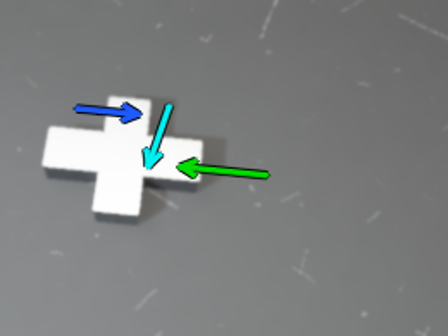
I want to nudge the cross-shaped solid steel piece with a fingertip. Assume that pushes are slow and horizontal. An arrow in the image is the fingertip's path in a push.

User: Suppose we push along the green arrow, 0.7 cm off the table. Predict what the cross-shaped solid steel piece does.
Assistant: It slides along with almost no turn.
